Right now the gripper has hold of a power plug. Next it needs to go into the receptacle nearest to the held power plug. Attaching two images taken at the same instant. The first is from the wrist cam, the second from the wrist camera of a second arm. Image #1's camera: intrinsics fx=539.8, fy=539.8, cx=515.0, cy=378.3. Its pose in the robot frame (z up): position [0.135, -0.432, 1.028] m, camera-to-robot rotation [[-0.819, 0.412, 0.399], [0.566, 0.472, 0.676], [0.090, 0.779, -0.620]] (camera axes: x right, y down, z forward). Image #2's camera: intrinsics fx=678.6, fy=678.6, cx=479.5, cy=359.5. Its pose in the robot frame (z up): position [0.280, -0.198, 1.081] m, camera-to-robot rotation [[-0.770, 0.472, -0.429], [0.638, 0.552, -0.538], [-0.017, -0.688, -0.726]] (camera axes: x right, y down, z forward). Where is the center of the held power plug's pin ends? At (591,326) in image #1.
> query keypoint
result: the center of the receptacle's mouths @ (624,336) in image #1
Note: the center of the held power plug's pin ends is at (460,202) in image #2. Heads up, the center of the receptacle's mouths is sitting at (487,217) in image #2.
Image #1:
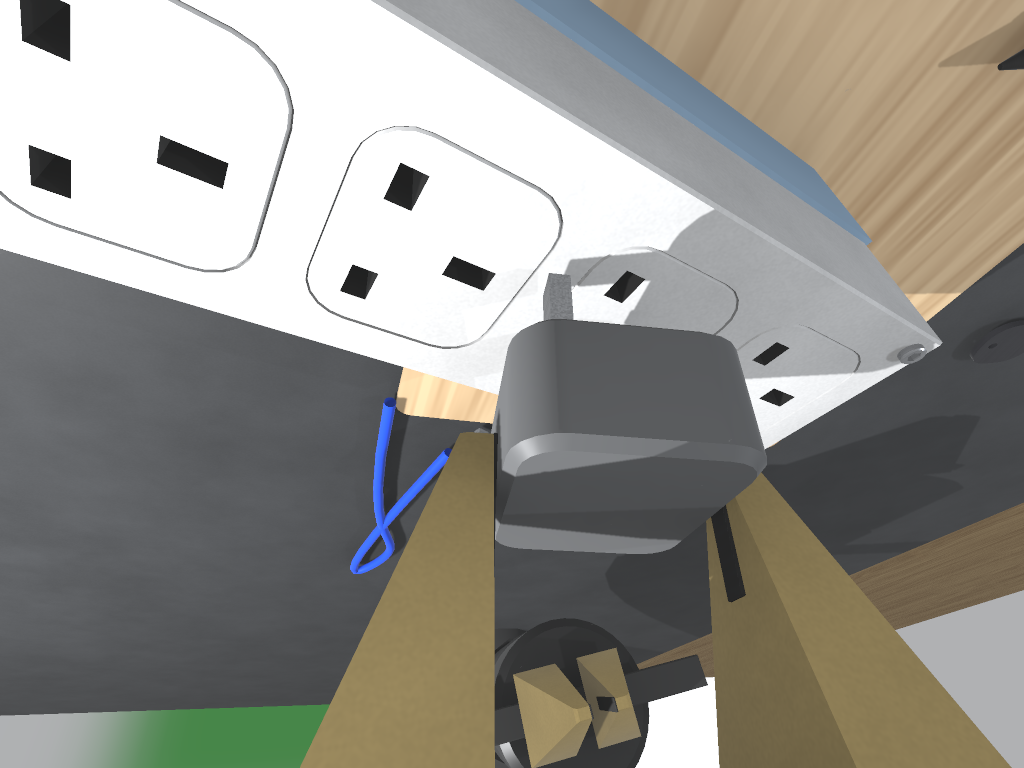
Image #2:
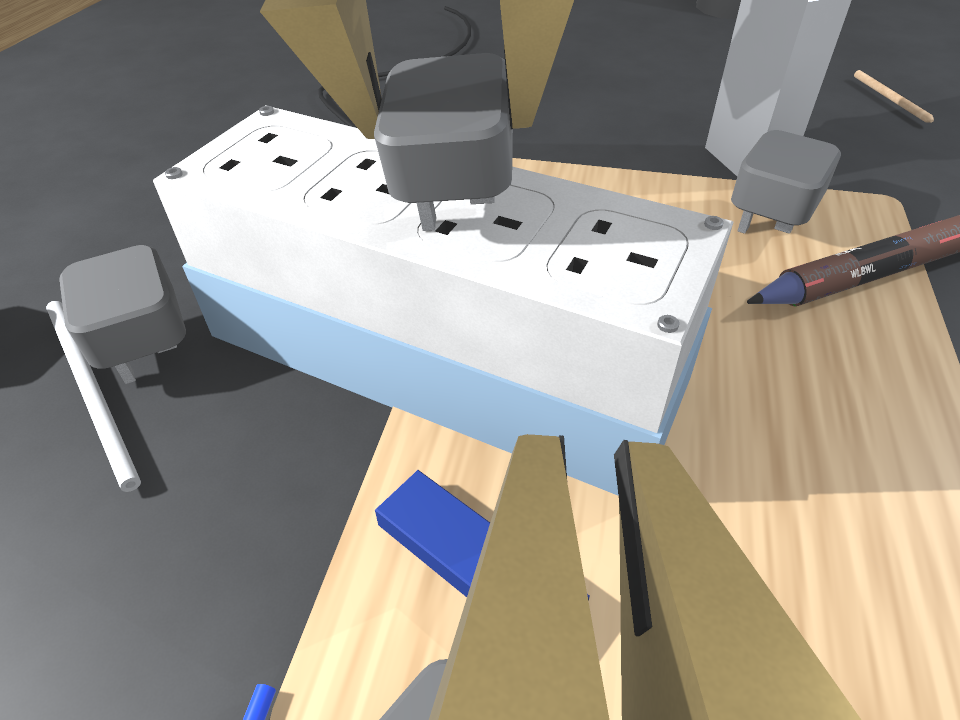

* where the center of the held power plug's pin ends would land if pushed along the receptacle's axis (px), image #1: (589,318)
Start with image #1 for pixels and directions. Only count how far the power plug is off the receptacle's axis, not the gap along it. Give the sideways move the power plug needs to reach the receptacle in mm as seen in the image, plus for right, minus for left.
+6.1 mm
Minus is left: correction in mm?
6.1 mm
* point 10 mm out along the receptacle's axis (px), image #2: (486,190)
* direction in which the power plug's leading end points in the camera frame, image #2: [0.11, 0.62, 0.77]
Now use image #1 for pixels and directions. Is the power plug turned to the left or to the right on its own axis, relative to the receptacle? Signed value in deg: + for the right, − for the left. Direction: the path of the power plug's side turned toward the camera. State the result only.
-24
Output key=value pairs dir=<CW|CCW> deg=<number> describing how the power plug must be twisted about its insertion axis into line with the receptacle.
dir=CW deg=24
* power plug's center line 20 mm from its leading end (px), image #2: (452,150)
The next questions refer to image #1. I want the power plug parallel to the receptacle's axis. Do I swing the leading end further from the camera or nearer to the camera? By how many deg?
2° further
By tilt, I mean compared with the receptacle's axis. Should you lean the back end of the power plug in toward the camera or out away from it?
toward
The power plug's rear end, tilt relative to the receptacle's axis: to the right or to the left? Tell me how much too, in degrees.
7° left
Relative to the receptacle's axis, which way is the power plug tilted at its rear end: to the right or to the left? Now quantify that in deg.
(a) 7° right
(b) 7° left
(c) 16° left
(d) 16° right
b
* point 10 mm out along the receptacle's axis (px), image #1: (634,371)
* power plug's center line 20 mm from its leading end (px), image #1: (599,410)
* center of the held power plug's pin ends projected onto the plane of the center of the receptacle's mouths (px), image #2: (460,208)
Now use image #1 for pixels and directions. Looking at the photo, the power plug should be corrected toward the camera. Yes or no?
No
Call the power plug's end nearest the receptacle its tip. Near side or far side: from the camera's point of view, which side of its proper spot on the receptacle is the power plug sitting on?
Near side
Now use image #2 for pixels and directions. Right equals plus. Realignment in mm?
8.8 mm
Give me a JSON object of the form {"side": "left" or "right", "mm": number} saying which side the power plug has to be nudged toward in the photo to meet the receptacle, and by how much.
{"side": "right", "mm": 8.8}
